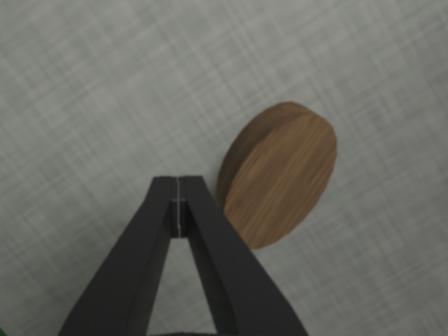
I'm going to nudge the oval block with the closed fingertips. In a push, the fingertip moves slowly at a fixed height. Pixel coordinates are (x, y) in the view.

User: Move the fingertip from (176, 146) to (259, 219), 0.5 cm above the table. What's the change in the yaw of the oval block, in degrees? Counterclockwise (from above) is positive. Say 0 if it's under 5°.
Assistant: 54
